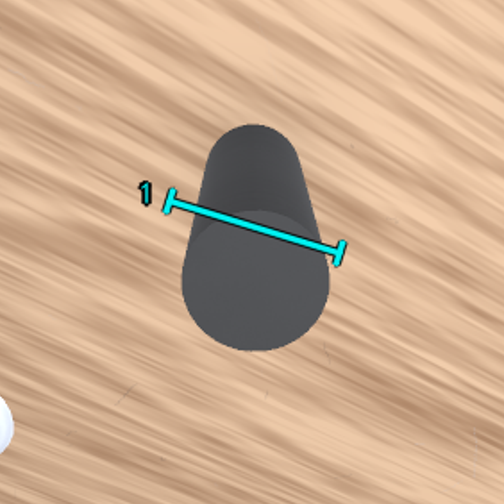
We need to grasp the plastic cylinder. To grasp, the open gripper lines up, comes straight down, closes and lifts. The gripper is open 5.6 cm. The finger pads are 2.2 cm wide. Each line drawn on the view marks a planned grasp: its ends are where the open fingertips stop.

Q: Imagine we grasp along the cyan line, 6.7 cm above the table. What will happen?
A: It's held firmly, and lifts cleanly.
